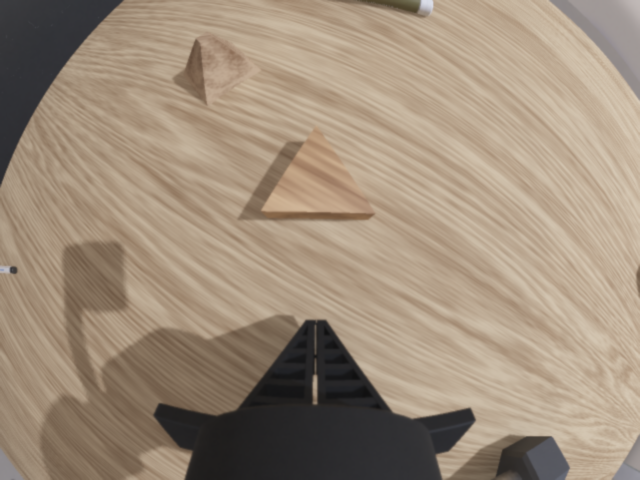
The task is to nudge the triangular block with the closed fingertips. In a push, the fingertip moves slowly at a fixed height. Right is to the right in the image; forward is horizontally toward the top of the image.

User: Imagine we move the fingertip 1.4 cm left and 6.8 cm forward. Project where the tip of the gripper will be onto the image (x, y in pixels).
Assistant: (285, 185)

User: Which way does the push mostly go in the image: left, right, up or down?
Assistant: up

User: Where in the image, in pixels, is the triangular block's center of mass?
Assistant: (317, 186)

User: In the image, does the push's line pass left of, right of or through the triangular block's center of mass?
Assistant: Left of it

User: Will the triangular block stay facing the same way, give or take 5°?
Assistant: No
